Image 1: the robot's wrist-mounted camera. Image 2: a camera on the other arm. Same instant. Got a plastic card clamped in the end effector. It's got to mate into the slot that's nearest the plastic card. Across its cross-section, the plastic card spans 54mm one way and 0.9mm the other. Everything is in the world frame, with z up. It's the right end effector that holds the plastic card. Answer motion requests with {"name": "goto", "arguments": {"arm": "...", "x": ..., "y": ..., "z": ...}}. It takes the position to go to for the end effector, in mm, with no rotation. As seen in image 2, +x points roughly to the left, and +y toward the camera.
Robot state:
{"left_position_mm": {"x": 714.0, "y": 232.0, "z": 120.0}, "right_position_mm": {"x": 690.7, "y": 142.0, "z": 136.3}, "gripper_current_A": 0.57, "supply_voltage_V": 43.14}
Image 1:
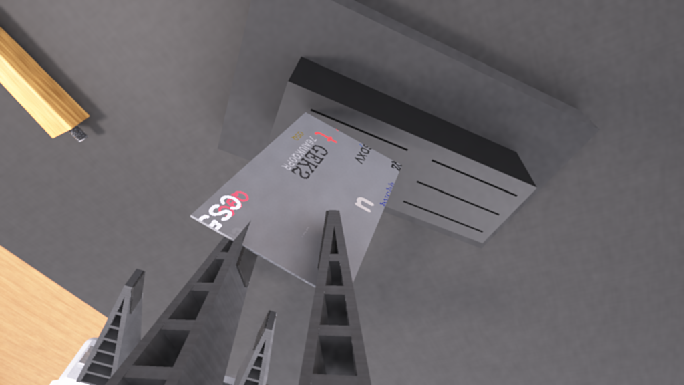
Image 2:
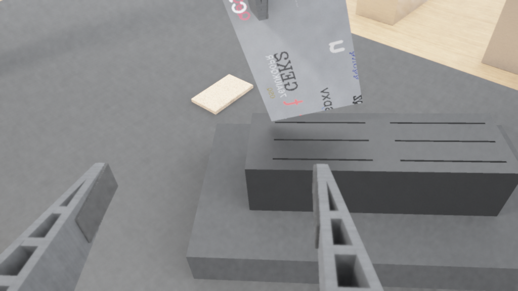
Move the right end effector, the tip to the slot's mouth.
{"name": "goto", "arguments": {"arm": "right", "x": 687.8, "y": 140.7, "z": 127.1}}
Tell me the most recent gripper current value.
0.57 A
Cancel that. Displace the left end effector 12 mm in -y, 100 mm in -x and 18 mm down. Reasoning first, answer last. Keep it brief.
Now at {"x": 714.0, "y": 232.0, "z": 120.0}
Move by {"x": -100.0, "y": -12.0, "z": -18.0}
x: 714.0 - 100.0 = 614.0
y: 232.0 - 12.0 = 220.0
z: 120.0 - 18.0 = 102.0
Final answer: {"name": "goto", "arguments": {"arm": "left", "x": 614.0, "y": 220.0, "z": 102.0}}
